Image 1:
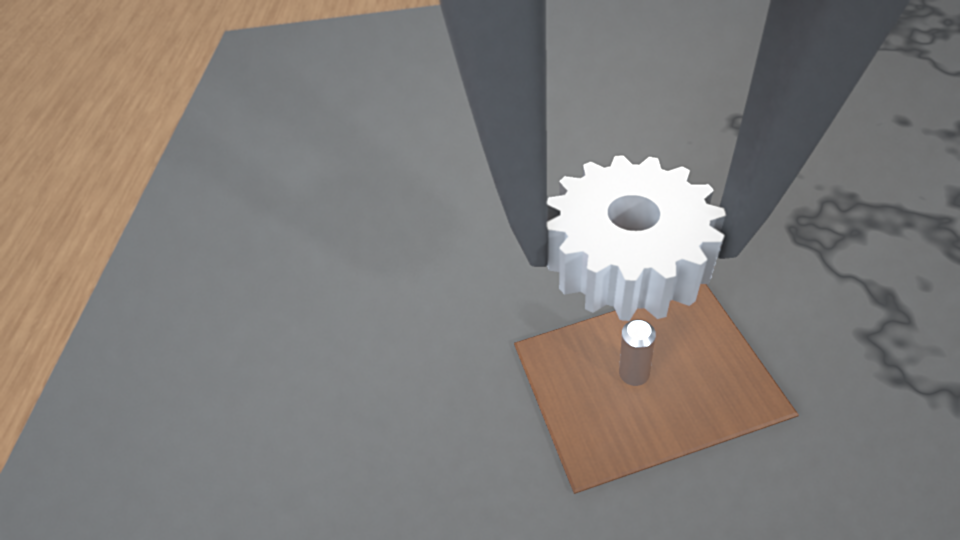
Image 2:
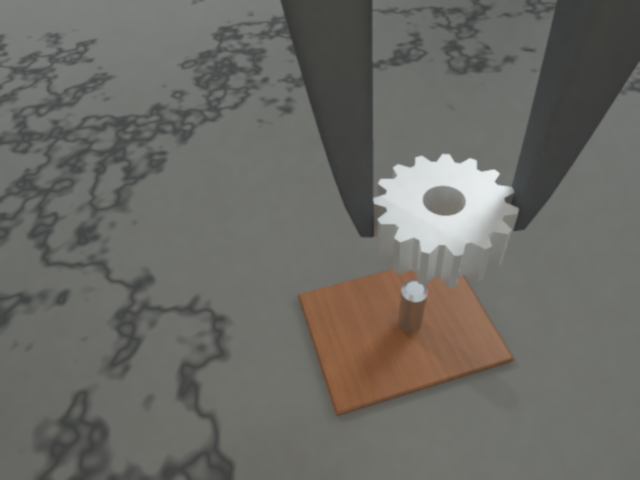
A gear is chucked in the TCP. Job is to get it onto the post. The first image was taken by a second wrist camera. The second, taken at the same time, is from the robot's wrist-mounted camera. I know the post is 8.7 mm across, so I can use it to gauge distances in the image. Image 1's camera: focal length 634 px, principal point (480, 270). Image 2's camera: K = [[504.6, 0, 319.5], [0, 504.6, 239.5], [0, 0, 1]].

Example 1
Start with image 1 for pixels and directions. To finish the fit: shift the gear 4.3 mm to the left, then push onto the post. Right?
Not yet. That move goes the wrong way. Tilt the gear's back end 2° to the left, pivoting on its bottom. Move the gear 4.3 mm to the right. Then slide it straight on.
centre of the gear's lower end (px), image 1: (628, 254)
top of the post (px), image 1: (639, 329)
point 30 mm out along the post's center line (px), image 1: (647, 254)
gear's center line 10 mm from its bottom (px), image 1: (632, 224)
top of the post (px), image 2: (415, 288)
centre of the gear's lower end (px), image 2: (439, 233)
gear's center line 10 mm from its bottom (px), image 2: (442, 209)
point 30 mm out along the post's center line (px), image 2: (424, 228)
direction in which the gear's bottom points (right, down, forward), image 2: [0.09, 0.65, 0.76]
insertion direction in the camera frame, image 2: [0.05, 0.65, 0.76]
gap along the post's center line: 29.0 mm
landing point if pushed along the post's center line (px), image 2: (428, 291)
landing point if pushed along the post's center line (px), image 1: (622, 326)
